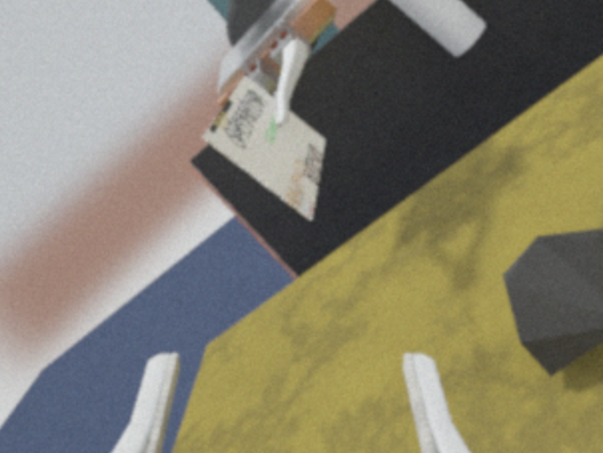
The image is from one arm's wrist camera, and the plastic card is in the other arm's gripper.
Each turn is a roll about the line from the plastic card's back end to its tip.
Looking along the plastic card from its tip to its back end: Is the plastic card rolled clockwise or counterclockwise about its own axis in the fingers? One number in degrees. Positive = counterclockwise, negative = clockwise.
4.6
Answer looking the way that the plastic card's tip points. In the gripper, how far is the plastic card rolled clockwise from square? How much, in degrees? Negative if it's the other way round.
4.6
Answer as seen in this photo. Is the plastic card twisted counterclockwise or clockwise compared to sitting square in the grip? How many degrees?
Counterclockwise, 4.6°
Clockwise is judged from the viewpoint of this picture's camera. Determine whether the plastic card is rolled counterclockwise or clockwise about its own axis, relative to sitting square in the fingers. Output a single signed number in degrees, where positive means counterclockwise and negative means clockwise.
4.6
